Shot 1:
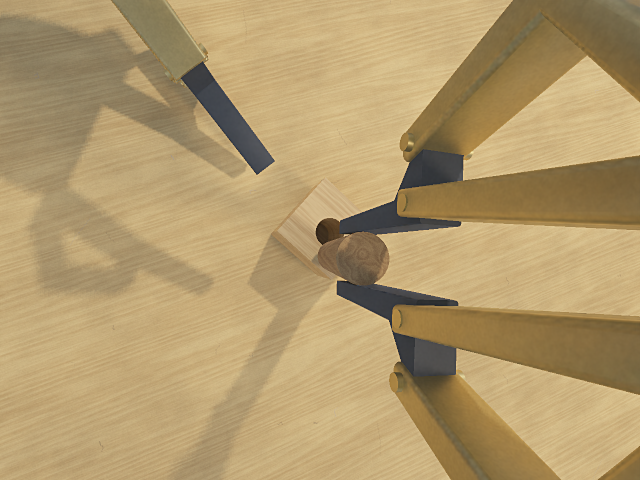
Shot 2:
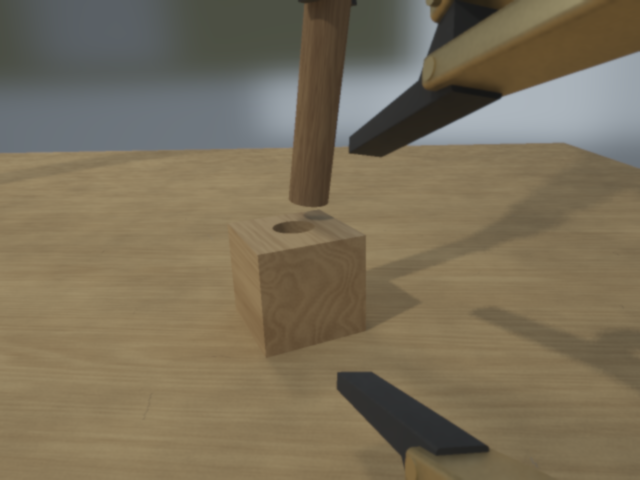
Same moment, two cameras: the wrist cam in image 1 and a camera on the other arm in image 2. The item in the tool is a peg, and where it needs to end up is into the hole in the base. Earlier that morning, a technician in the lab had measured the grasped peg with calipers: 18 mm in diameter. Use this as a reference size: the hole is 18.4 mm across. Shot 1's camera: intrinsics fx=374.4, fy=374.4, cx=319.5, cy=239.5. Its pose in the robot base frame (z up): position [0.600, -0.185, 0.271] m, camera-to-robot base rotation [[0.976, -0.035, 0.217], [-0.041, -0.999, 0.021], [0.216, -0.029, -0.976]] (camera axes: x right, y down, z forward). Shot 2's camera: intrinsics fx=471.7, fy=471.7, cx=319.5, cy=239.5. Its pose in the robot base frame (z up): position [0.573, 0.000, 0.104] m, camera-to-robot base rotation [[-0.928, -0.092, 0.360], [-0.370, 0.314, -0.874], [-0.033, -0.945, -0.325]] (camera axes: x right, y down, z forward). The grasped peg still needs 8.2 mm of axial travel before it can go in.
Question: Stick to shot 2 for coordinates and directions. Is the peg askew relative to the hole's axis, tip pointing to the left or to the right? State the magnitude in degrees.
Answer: 8 degrees left
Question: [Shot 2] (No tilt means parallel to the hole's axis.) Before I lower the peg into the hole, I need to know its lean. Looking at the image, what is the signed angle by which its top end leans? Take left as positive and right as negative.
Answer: -8°
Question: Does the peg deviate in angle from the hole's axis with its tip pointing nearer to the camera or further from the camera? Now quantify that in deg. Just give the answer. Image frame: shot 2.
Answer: 4 degrees further
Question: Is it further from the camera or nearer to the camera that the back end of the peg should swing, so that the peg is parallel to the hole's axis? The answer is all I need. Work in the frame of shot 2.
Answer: further
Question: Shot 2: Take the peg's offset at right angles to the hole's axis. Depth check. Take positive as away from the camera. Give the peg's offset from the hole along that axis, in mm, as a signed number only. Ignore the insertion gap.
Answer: +12.9
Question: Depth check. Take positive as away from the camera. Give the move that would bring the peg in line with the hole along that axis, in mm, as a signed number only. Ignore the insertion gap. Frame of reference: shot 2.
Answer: -12.9
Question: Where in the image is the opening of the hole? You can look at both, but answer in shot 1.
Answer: (329, 232)
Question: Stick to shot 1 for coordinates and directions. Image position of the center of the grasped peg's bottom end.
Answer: (332, 256)
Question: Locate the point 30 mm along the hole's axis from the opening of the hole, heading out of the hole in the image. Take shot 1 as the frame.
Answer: (343, 229)
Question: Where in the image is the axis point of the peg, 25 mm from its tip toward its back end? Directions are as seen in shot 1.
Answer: (337, 256)
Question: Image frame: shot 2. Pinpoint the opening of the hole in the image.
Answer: (293, 227)
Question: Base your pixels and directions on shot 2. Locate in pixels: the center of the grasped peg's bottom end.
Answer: (308, 200)
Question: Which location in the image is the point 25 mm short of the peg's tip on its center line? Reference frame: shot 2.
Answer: (313, 145)
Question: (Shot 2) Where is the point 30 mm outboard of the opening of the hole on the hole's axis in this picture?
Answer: (289, 157)
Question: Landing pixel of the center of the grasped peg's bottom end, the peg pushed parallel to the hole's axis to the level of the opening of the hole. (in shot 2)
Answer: (309, 217)
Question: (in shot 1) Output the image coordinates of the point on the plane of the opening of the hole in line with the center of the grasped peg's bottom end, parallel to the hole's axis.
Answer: (329, 255)
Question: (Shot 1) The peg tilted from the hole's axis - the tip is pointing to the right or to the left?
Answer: right
